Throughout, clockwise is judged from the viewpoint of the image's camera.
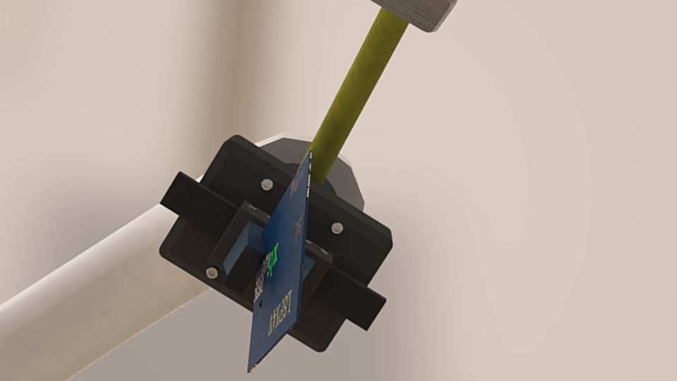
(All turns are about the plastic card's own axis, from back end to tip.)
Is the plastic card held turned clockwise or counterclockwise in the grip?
Counterclockwise
